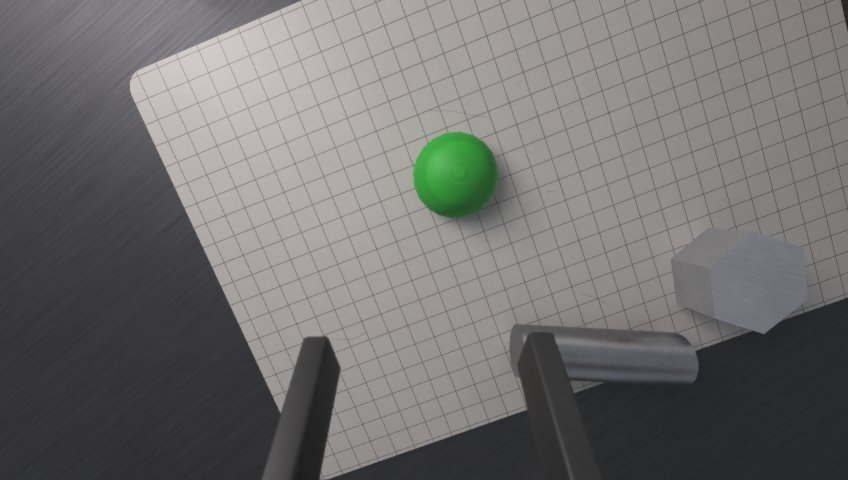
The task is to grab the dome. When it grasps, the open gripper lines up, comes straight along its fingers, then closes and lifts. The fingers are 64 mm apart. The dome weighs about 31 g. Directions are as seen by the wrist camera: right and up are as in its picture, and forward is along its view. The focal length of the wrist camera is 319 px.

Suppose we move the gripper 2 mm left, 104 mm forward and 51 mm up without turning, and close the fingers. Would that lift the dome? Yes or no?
No
